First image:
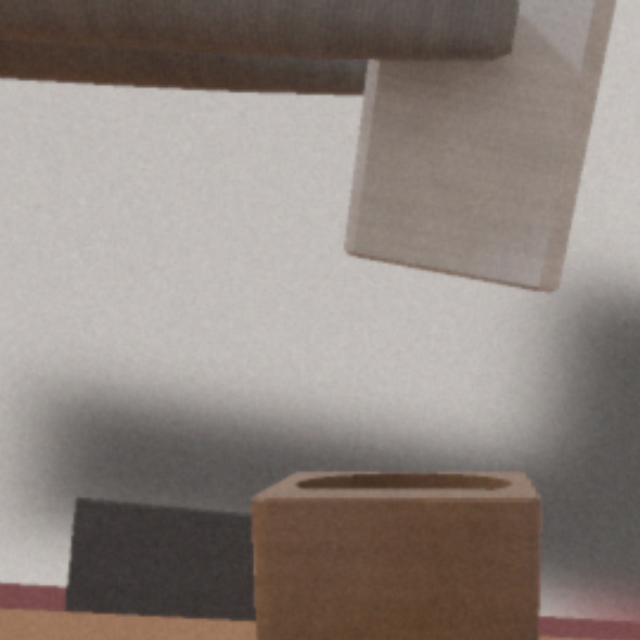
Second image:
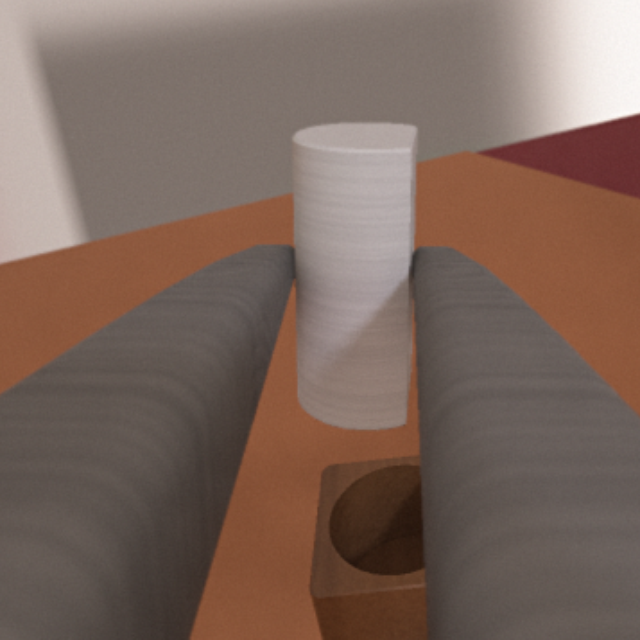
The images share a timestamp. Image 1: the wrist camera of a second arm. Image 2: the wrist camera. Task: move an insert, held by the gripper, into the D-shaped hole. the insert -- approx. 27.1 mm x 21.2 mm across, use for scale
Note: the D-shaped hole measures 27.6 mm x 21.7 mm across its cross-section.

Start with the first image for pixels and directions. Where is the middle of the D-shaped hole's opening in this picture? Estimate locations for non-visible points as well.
(404, 483)
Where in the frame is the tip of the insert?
(451, 272)
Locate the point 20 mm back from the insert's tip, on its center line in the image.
(480, 98)
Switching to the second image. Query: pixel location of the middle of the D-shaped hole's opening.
(397, 515)
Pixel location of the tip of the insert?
(368, 393)
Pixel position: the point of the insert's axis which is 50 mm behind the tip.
(370, 135)
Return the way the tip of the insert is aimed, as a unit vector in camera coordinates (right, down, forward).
[-0.02, 0.96, 0.27]
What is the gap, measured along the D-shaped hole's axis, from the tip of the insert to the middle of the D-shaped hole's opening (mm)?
26.1 mm
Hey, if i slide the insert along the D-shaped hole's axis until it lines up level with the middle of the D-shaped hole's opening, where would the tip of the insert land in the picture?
(386, 494)
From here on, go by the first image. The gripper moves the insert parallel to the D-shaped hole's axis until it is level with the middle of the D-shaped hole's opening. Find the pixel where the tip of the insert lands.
(451, 481)
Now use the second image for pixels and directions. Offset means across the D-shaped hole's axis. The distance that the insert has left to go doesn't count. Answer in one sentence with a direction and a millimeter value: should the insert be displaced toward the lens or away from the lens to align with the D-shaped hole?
It should be displaced 6.2 mm toward the lens.
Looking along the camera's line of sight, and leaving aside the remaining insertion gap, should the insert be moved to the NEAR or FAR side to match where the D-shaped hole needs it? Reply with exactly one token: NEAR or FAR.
NEAR
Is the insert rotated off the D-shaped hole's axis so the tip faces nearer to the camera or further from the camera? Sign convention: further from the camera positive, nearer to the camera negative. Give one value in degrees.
-9
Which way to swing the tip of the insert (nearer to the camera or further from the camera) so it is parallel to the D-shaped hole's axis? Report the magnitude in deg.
further, 9°
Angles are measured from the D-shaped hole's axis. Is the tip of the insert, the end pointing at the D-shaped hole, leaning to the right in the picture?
No
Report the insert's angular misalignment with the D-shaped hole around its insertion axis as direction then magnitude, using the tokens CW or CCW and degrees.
CW 4
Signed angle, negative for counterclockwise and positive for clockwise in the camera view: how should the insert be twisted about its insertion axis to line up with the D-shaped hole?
-4°
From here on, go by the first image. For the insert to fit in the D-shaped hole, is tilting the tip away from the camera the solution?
No
